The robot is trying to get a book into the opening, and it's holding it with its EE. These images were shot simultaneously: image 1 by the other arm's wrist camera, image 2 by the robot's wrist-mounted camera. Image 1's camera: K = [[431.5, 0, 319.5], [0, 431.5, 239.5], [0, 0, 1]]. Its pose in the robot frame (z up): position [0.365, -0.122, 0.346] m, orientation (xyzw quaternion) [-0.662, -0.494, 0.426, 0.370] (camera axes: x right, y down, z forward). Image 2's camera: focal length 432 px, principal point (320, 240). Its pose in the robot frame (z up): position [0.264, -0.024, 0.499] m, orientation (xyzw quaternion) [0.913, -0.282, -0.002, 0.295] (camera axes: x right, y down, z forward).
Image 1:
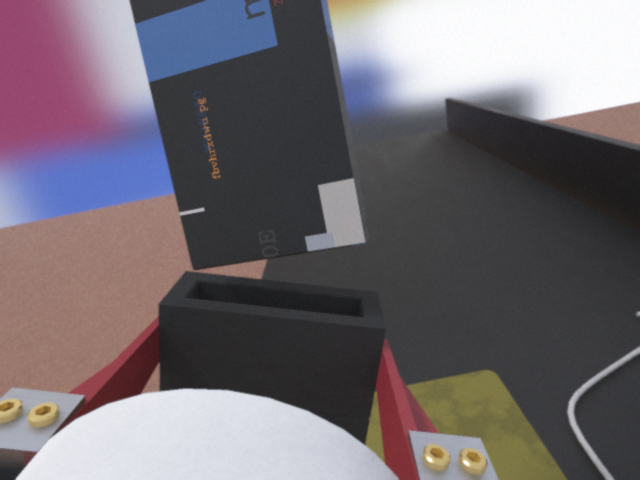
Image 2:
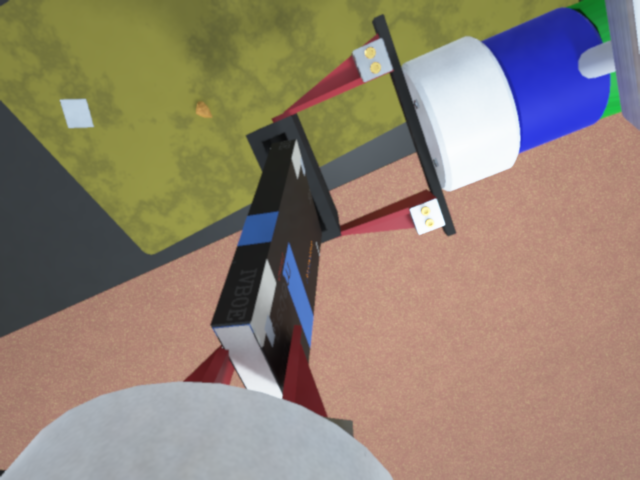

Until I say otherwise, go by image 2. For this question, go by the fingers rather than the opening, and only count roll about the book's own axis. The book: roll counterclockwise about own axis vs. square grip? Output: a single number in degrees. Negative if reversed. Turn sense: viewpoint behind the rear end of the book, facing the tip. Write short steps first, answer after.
Across its tip, its midline runs from (288, 192) to (309, 189)
Square in the fingers, that would run from (288, 189) to (309, 192)
So it's rolled about 19° counterclockwise
Final answer: 19

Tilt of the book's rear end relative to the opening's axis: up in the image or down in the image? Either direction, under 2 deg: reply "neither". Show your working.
Tip at (298, 191)
50 mm back along its center line: (287, 250)
If it were straight, that would be at (293, 215)
The difference has a component of 38.1 px down in the image
At about 2.18 px/mm, that's 38.1 / 2.18 = 17.5 mm
Its rear end leans asin(17.5 / 50) = 20° that way, so its tip points up in the image
Final answer: down

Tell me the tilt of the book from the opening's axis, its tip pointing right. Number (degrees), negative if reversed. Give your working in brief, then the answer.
Tip at (298, 191)
50 mm back along its center line: (287, 250)
If it were straight, that would be at (293, 215)
The difference has a component of 7.2 px left
At about 2.28 px/mm, that's 7.2 / 2.28 = 3.2 mm
Its rear end leans asin(3.2 / 50) = 4° that way, so its tip points right
Final answer: 4

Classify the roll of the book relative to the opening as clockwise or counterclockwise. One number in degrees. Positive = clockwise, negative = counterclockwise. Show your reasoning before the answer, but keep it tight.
Across its tip, its midline runs from (288, 192) to (309, 189)
Matched to the opening, that would run from (289, 194) to (308, 188)
So it's rolled about 11° clockwise
Final answer: 11

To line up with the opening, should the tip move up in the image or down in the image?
down

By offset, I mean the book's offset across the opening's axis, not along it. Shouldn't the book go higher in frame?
No
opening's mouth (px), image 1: (277, 297)
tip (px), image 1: (280, 254)
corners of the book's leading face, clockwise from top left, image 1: (194, 270), (210, 263), (369, 237), (364, 243)
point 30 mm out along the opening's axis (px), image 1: (284, 217)
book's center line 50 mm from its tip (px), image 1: (249, 104)
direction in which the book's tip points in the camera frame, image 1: [0.19, 0.97, 0.12]
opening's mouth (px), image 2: (295, 187)
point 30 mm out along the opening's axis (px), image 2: (291, 198)
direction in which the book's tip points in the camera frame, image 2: [0.07, -0.62, 0.78]
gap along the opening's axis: 18.1 mm
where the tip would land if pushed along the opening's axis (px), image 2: (300, 185)
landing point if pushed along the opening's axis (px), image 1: (276, 301)

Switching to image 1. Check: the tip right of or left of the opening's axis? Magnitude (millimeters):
left, 0.2 mm

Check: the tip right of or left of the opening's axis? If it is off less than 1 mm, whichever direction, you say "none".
none

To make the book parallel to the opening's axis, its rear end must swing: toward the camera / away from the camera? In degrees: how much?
toward, 13 deg

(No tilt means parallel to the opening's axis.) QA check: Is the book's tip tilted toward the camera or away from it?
The tip is tilted 13° toward the camera.
